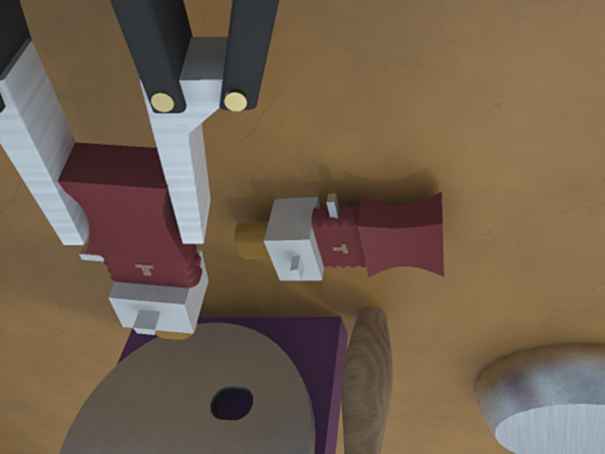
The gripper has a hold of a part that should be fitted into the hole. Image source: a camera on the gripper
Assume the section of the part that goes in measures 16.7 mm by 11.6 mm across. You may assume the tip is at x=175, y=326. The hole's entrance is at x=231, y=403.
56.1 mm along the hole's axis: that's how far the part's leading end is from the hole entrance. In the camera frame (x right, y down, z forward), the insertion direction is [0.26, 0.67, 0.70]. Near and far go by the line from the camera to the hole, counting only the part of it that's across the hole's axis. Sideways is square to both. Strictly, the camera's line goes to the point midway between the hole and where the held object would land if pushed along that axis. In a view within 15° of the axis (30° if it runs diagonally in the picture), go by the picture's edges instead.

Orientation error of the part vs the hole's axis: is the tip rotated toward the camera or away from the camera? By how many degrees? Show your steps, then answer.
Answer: Tip at x=175, y=326
50 mm back along its center line: x=144, y=239
If it were straight, that would be at x=104, y=239
The difference has a component of 18.8 px toward the camera
At about 1.98 px/mm, that's 18.8 / 1.98 = 9.5 mm
Its back end leans asin(9.5 / 50) = 11° that way, so its tip points away from the camera
Answer: Away, 11 deg
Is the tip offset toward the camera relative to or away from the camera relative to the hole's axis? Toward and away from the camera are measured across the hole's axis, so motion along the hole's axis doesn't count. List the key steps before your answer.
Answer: Tip at x=175, y=326, hole at x=231, y=403
Gap along the axis ≈ 56.1 mm
Pushed straight in, it lands at x=229, y=391
Its miss has a component of 9.8 px away from the camera
Scale that way ≈ 1.88 px/mm
Offset = 9.8 / 1.88 = 5.2 mm
Answer: Away
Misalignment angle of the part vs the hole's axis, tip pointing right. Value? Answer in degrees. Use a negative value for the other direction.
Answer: -10
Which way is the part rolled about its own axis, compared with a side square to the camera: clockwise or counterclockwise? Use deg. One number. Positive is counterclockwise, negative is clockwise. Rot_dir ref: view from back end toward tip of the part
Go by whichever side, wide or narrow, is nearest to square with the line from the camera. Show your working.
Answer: Across its tip, its midline runs from x=155, y=324 to x=195, y=327
Square to the camera, that would run from x=154, y=334 to x=195, y=318
So it's rolled about 32° clockwise
Answer: -32
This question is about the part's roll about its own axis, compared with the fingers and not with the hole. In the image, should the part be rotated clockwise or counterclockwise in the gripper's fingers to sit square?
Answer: counterclockwise
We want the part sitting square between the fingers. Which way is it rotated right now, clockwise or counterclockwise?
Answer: Right now it's rotated clockwise, by 7°.
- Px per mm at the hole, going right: 2.4
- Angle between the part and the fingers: 0 deg
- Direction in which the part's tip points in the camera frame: [0.00, 0.67, 0.74]
